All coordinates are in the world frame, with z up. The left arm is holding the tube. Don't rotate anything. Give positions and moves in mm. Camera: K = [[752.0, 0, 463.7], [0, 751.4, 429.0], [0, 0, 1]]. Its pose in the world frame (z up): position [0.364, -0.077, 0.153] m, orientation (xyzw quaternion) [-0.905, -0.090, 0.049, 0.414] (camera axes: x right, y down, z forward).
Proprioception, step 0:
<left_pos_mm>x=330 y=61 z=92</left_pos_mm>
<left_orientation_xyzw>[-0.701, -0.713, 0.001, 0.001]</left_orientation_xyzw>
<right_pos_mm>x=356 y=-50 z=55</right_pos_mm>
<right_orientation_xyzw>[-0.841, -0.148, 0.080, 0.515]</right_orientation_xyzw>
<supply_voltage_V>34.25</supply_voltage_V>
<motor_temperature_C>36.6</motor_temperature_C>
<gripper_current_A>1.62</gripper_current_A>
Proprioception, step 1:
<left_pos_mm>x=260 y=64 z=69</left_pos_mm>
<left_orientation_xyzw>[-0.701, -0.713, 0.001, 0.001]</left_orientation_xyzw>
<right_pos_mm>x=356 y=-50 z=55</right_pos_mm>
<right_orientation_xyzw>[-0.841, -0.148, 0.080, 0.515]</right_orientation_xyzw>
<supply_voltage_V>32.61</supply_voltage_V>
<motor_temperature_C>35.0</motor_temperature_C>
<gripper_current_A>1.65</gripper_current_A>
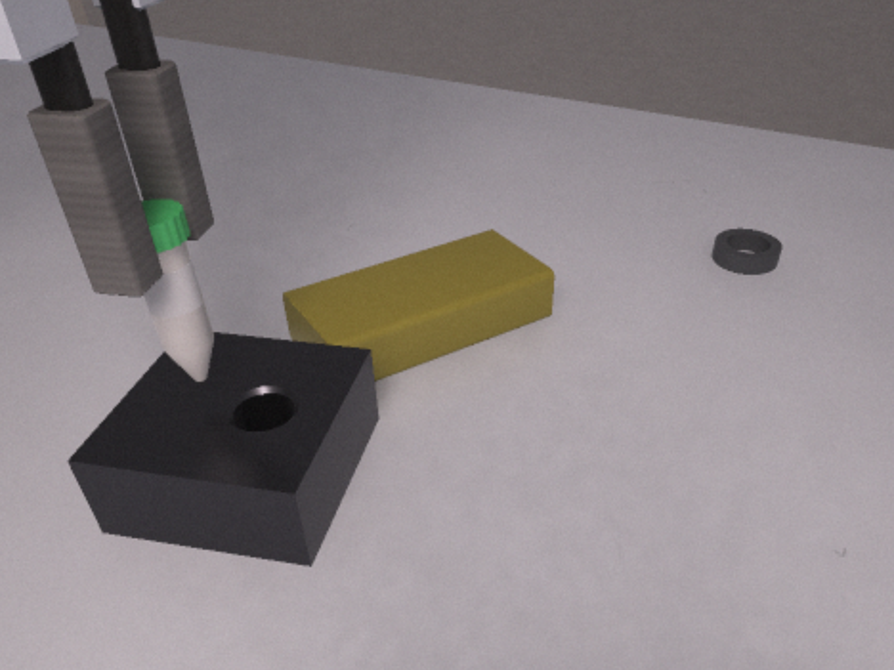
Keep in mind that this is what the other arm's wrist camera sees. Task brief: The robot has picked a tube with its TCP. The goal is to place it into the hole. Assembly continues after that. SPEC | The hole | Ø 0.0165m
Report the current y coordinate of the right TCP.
-50
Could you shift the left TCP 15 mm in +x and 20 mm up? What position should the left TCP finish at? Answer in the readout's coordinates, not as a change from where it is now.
x=275 y=64 z=89
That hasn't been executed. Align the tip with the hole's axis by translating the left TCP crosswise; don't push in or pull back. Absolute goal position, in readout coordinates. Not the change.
x=276 y=64 z=69
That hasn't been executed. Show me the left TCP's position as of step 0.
x=330 y=61 z=92
